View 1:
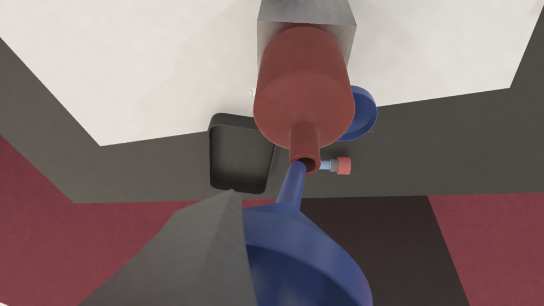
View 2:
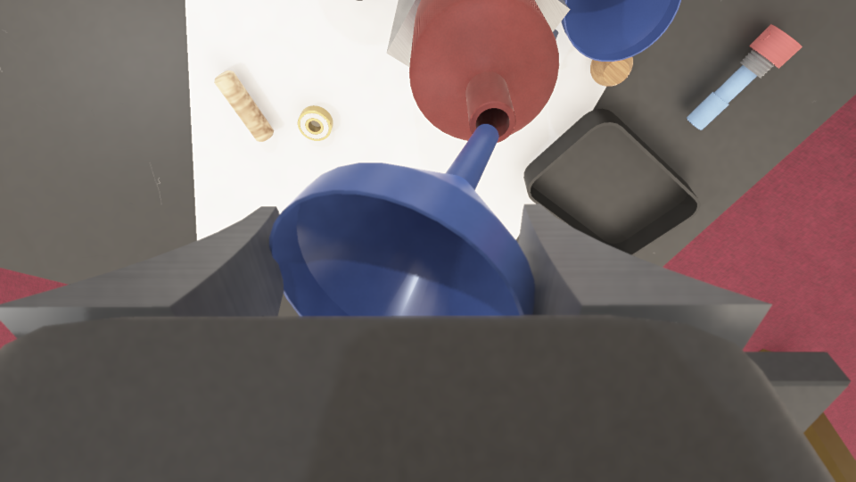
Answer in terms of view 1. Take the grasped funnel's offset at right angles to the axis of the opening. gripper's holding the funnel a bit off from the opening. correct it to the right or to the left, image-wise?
to the right
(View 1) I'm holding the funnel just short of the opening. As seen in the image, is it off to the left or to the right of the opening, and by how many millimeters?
To the left, 3.7 mm
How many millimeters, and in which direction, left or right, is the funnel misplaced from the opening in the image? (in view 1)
3.7 mm, left
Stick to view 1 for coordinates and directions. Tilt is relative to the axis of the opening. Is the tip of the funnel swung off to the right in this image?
Yes.
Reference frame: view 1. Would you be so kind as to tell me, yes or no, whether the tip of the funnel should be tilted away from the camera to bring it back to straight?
No
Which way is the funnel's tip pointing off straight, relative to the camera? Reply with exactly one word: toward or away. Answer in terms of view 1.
away
